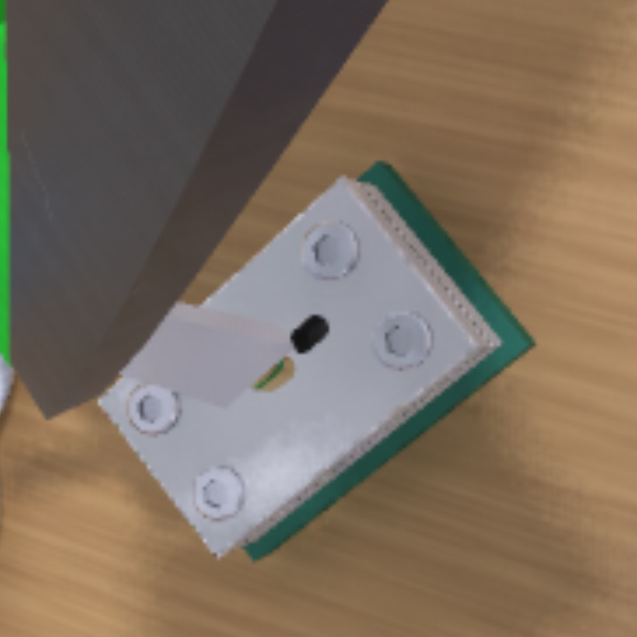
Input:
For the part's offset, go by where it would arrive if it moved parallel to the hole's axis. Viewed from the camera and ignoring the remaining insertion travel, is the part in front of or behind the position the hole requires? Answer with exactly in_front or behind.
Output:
in_front

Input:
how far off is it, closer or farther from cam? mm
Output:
closer, 0.7 mm

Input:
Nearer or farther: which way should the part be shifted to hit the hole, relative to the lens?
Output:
Farther

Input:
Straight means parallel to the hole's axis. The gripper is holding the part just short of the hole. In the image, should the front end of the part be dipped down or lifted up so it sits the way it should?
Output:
up

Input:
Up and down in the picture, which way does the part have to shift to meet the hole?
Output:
Up

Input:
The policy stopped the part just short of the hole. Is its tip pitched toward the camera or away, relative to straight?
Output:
Its tip is pitched toward the camera.

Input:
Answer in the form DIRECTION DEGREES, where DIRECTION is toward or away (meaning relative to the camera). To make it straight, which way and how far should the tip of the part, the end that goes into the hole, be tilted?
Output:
away 7
